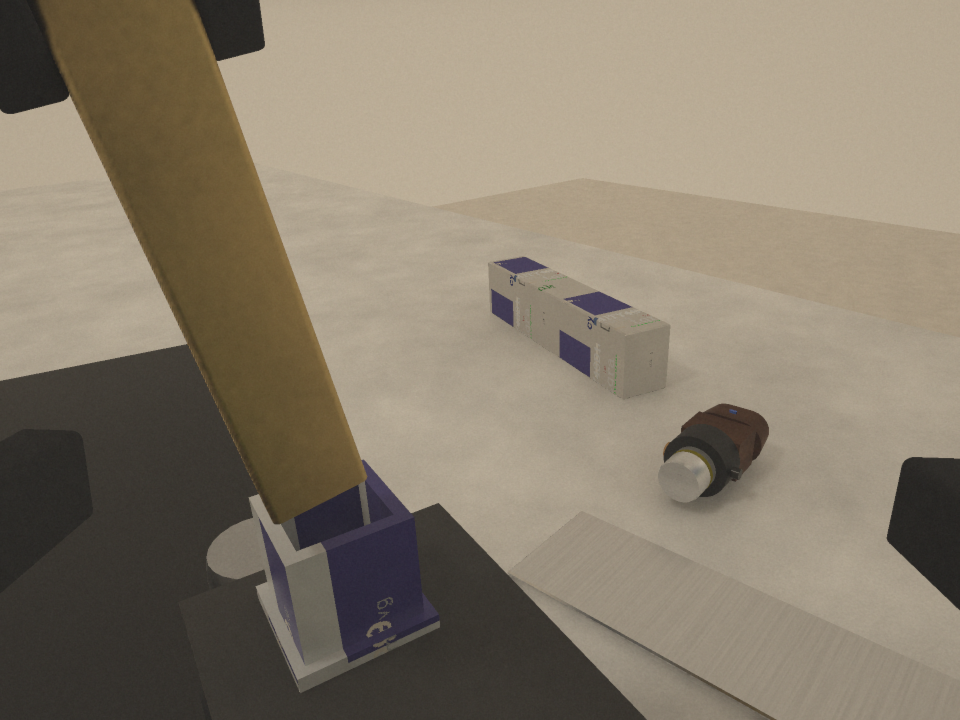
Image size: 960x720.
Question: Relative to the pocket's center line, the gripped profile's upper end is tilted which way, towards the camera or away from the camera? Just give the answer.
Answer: Towards

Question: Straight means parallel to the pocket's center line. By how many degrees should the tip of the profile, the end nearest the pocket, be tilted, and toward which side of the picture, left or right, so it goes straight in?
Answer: 10° to the left

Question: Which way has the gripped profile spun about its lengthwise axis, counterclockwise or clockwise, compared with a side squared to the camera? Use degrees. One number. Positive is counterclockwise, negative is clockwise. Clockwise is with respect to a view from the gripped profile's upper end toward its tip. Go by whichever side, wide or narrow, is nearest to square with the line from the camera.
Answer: 5

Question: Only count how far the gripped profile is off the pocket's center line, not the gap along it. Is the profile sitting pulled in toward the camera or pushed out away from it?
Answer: Pulled in toward the camera, 9 mm.

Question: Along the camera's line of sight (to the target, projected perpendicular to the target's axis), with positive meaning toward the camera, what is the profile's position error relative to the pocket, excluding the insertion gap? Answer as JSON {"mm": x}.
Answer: {"mm": 9}

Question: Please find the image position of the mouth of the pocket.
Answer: [328, 506]

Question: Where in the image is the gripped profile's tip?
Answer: [308, 477]

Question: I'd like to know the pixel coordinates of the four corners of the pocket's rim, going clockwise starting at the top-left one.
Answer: [266, 499], [356, 469], [393, 514], [296, 551]

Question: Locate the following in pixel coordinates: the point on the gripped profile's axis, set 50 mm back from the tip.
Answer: [173, 156]

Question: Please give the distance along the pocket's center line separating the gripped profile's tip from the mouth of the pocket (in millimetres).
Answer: 12 mm

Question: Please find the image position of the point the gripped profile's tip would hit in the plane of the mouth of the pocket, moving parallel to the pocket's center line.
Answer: [318, 539]

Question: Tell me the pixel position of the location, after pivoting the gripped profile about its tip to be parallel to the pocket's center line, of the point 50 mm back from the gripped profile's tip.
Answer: [248, 140]

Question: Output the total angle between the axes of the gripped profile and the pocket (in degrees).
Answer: 11 degrees
